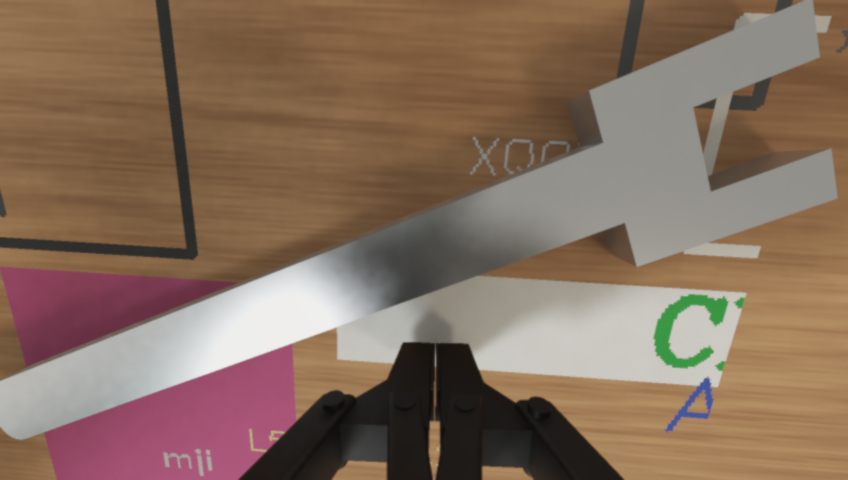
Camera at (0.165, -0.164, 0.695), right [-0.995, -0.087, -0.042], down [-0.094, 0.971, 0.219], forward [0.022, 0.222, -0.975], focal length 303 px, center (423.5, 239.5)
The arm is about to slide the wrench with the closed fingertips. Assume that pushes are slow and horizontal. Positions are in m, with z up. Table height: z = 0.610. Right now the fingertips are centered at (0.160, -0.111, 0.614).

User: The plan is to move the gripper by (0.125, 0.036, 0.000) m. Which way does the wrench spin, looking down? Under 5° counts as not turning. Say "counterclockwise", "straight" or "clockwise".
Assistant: straight
